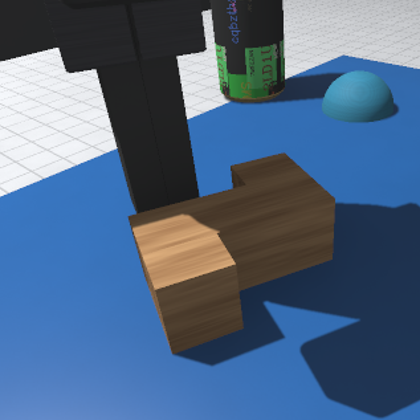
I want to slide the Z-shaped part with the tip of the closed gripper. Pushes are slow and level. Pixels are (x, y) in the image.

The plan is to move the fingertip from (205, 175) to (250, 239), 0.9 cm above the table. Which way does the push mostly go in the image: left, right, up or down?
down

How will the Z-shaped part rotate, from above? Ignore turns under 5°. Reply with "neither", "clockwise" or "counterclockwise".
clockwise
